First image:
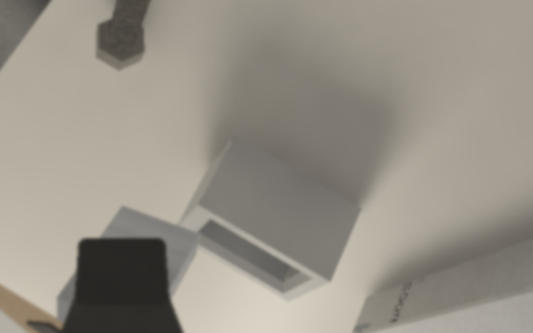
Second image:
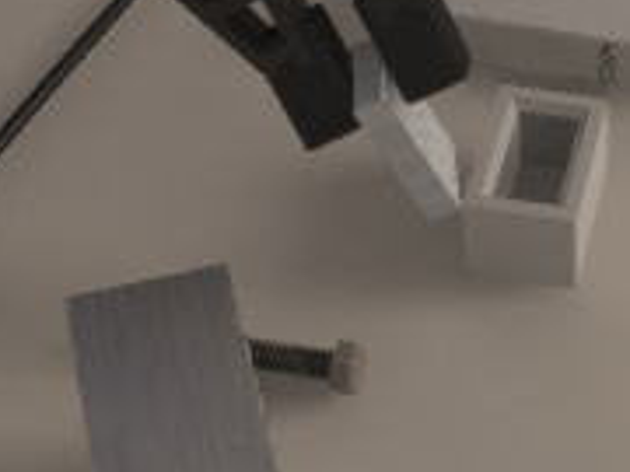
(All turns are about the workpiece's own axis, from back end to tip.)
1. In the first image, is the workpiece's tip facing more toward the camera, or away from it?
away
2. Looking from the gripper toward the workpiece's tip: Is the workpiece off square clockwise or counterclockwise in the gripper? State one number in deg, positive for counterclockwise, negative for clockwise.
-5
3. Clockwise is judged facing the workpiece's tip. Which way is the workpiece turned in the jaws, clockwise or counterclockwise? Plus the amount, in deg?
5 deg counterclockwise
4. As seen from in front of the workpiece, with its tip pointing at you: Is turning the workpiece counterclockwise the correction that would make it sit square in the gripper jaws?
no
